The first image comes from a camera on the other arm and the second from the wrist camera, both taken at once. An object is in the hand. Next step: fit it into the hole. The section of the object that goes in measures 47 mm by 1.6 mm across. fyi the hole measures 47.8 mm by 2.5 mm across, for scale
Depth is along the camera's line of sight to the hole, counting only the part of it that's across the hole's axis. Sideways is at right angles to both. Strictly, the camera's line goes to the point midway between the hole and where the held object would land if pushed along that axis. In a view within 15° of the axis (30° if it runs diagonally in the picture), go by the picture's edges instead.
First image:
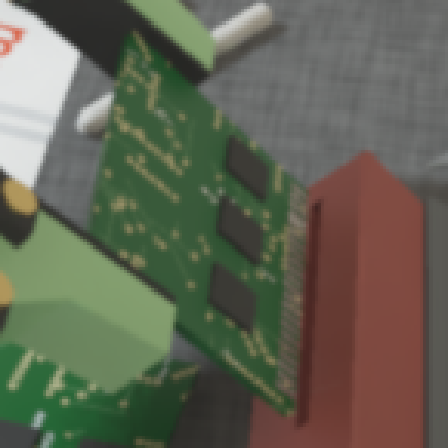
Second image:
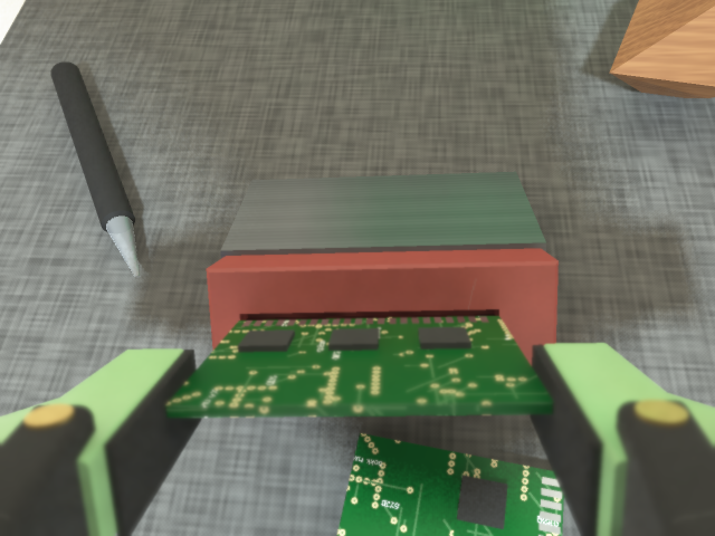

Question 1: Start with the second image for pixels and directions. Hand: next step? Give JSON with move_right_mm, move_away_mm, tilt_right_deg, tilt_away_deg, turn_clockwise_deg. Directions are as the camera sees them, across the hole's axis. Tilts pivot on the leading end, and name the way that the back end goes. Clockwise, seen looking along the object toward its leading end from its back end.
{"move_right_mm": -0.1, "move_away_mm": -0.2, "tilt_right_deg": 0, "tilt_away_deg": 0, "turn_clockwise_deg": 0}
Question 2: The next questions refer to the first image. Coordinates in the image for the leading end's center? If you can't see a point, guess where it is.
[298, 298]
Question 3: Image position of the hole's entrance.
[309, 306]
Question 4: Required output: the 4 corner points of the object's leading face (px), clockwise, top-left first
[301, 199], [309, 194], [295, 411], [286, 416]
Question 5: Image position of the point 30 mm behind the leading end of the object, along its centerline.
[151, 172]
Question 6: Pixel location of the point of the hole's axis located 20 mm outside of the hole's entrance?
[215, 224]
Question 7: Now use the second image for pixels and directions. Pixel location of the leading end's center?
[367, 322]
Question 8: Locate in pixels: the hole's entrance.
[367, 318]
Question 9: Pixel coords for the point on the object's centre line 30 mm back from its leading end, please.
[359, 384]
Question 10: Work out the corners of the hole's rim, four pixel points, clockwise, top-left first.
[239, 313], [499, 309], [499, 322], [240, 326]
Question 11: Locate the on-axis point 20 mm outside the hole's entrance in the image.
[362, 353]
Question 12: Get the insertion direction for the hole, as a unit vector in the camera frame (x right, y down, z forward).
[0.06, -0.19, 0.98]
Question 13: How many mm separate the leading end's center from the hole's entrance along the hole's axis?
2 mm
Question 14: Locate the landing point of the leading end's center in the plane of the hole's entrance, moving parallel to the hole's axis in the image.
[368, 318]
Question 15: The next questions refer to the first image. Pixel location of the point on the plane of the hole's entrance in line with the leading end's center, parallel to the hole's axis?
[308, 306]
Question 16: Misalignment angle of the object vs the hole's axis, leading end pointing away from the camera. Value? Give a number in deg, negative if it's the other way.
0
